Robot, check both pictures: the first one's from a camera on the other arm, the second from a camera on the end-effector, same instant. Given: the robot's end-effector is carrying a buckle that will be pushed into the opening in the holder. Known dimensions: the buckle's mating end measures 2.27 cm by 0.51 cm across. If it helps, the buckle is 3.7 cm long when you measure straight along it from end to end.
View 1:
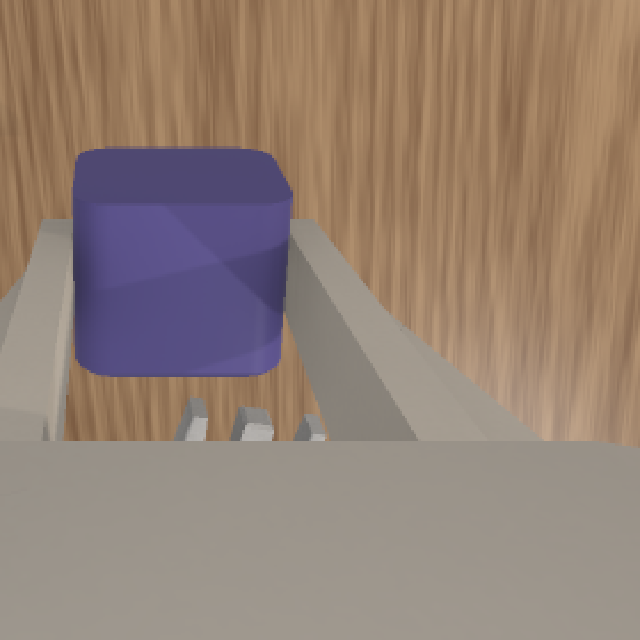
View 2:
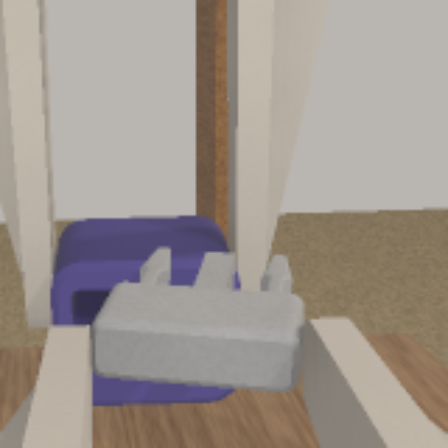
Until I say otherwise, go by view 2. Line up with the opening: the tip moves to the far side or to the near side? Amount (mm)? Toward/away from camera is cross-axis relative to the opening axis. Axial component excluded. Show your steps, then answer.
View 2: tip at [220, 267], opening at [144, 306]
View 1: tip at [257, 415], opening at [174, 354]
Let g be the gap along the axis, d the offset away from view 2's camera, and s the offset to the right in view 2
s ≈ 13.2 mm
In view 2 it looks -5.2 mm out along the axis: 0.34 g + 0.93 d - 0.1 s = -5.2
In view 1 it looks 8.6 mm out along the axis: 0.86 g - 0.51 d + 0.05 s = 8.6
Solving: g = 5.6 mm, d = -6.2 mm
So: 6.2 mm to the far side
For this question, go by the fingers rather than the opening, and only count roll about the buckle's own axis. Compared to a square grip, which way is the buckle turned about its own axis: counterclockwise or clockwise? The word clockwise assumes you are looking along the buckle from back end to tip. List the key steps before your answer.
Across its tip, its midline runs from [156, 262] to [286, 271]
Square in the fingers, that would run from [156, 265] to [286, 269]
So it's rolled about 2° clockwise
So: Clockwise
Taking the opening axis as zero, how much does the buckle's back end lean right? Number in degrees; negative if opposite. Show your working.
Tip at [220, 267]
30 mm back along its center line: [198, 337]
If it were straight, that would be at [242, 336]
The difference has a component of 43.0 px left
At about 7.65 px/mm, that's 43.0 / 7.65 = 5.6 mm
Its back end leans asin(5.6 / 30) = 11° that way, so its tip points right
So: -11
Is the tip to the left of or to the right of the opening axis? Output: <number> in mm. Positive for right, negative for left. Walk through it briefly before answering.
Tip at [220, 267], opening at [144, 306]
Gap along the axis ≈ 5.6 mm
Pushed straight in, it lands at [217, 256]
Its miss has a component of 80.8 px right
Scale that way ≈ 6.12 px/mm
Offset = 80.8 / 6.12 = 13.2 mm
So: 13.2
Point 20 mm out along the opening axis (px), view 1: [171, 460]
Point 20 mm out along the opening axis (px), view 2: [148, 352]
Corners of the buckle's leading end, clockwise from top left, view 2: [156, 247], [287, 255], [285, 287], [156, 278]
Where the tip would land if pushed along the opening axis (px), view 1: [259, 383]
